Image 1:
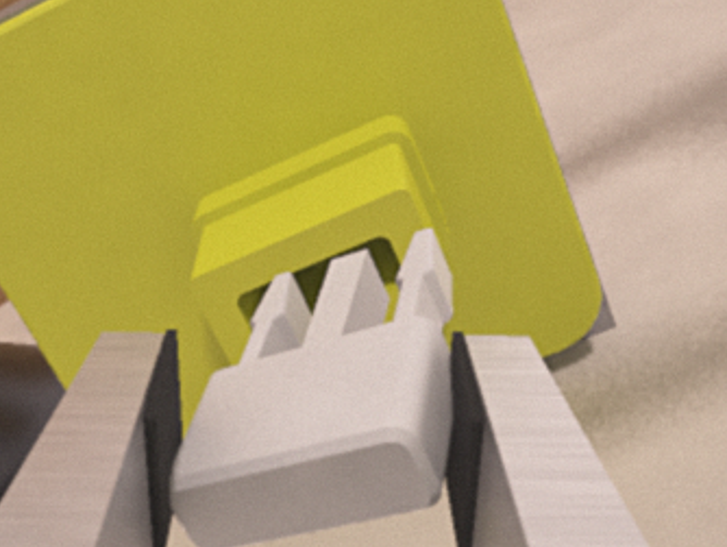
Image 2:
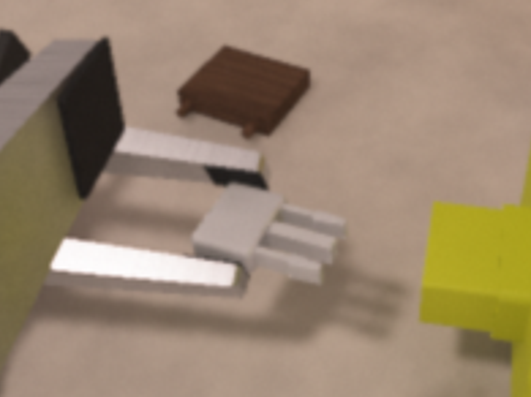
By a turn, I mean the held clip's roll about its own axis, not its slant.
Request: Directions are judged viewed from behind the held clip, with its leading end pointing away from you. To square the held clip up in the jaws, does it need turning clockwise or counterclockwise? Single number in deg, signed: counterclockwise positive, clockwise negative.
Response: -25
